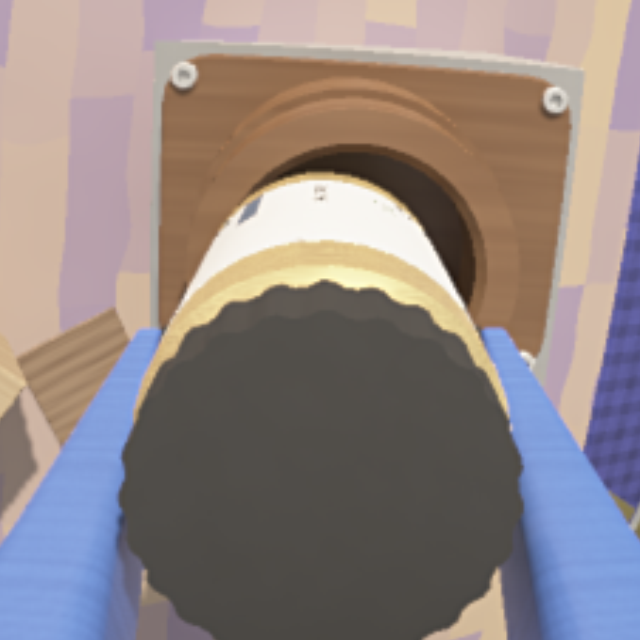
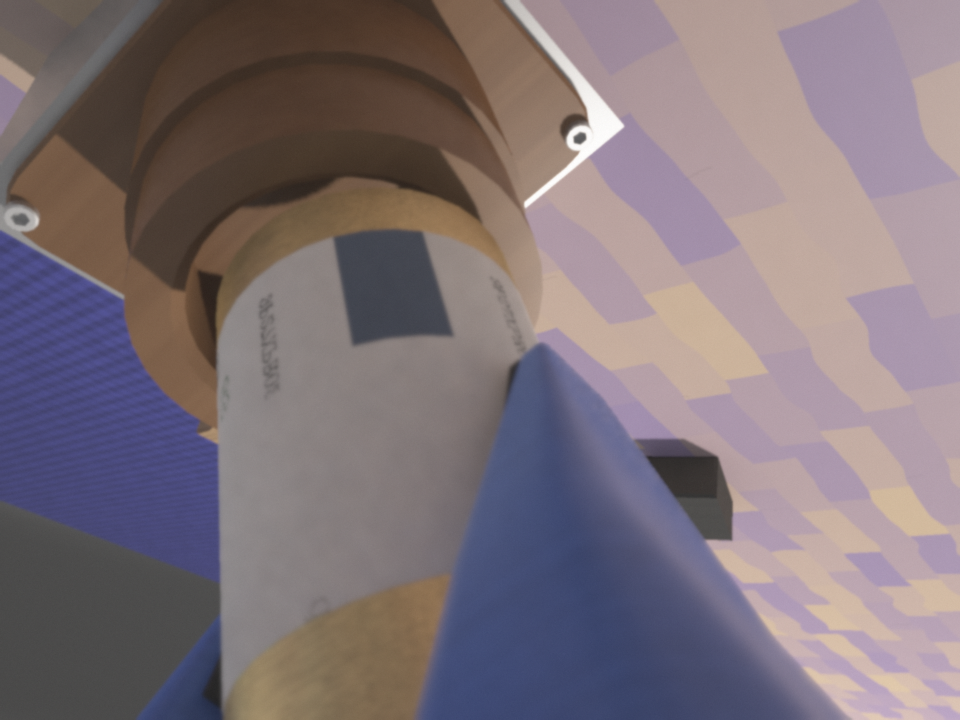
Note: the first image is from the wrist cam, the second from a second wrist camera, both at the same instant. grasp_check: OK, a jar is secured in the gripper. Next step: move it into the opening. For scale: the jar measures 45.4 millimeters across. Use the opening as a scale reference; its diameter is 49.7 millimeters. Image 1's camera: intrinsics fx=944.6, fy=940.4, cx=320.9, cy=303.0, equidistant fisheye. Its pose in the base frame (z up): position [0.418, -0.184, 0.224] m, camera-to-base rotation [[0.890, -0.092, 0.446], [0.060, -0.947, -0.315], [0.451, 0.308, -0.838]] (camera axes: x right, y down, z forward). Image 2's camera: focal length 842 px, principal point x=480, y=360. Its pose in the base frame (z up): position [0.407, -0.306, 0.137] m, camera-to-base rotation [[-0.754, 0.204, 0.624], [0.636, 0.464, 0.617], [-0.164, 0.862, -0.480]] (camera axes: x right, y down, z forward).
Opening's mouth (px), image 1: x=353, y=276
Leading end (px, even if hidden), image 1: x=321, y=286
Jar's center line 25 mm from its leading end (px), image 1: x=321, y=324
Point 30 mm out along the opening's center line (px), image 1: x=359, y=327
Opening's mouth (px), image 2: x=344, y=316
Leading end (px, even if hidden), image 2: x=367, y=303
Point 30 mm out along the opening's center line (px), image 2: x=361, y=455
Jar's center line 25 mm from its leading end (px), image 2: x=391, y=422
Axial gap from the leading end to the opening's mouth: 0.4 cm
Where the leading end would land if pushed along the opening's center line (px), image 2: x=365, y=289
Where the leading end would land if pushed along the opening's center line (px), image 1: x=321, y=281
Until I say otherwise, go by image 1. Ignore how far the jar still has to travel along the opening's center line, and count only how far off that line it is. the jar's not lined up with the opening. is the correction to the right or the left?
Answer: to the right
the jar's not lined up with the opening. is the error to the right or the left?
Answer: to the left
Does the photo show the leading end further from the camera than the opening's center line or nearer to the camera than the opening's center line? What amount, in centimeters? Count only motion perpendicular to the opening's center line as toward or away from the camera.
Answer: 0.1 cm further
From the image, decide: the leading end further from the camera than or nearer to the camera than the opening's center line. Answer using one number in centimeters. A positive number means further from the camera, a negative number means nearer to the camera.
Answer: 0.1
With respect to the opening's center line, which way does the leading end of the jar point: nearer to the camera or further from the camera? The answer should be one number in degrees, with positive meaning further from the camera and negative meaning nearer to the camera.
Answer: 3
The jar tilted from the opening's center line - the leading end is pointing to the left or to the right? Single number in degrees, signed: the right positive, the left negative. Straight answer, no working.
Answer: 0
